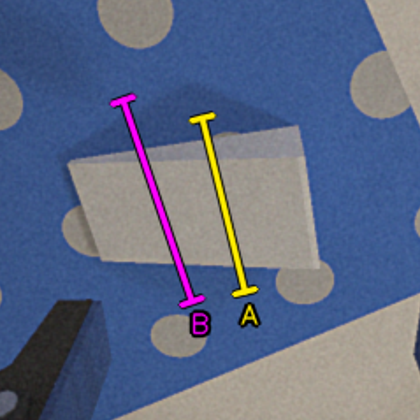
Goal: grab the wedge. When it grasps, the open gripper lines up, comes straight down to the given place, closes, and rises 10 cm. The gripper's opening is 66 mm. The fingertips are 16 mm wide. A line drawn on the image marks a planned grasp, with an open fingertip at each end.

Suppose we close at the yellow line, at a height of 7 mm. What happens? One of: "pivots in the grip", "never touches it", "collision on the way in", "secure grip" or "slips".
secure grip
